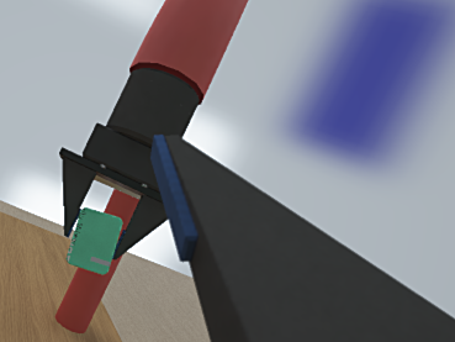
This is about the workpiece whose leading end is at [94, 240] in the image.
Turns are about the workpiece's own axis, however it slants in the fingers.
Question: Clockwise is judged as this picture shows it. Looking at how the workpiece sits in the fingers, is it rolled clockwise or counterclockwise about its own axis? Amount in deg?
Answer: 8° counterclockwise

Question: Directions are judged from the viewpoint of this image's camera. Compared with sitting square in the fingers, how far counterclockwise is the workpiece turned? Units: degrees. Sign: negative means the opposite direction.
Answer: 8

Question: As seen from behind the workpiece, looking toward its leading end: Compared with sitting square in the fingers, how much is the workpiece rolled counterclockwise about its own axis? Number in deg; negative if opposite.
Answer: -8

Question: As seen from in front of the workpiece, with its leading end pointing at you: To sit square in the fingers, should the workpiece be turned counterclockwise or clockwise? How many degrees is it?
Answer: 8° clockwise
